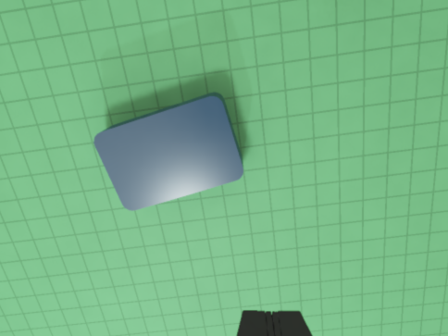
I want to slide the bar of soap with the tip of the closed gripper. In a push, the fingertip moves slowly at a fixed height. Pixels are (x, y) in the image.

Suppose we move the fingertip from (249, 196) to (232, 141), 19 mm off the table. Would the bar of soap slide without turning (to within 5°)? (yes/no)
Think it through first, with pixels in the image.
In the image, it goes mostly up.
The center of mass is at (172, 152).
The push's line passes right of the center of mass.
Pushing up, right of the center of mass, turns it counterclockwise.
Answer: no
